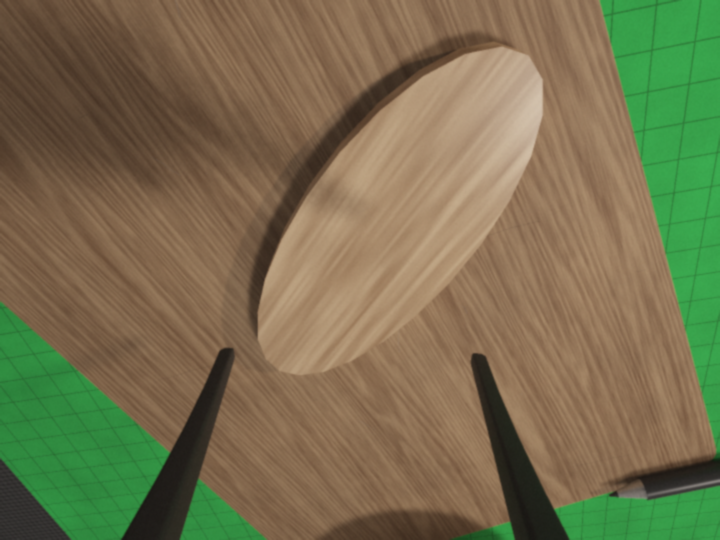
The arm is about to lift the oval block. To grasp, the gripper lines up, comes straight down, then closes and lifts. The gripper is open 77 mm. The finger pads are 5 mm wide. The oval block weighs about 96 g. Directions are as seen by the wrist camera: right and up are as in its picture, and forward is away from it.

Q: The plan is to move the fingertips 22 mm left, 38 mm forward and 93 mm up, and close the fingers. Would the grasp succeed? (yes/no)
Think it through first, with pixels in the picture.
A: Open fingertips: [204, 105] and [396, 110]
Their height above the table: 8 mm
Way in: a finger hits the oval block at [396, 118].
Answer: no

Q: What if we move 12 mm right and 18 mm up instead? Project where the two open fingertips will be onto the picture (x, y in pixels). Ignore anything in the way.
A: [271, 296] and [508, 301]

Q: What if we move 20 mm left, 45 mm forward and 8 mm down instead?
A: [213, 355] and [398, 359]

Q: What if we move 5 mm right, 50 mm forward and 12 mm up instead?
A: [276, 304] and [457, 308]

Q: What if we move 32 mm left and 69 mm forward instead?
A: [202, 328] and [368, 331]

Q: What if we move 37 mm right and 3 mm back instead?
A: [349, 354] and [589, 359]

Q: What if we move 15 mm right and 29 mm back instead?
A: [265, 370] and [551, 376]

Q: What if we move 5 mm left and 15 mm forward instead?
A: [231, 345] and [447, 350]

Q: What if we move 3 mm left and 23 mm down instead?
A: [226, 425] and [462, 430]
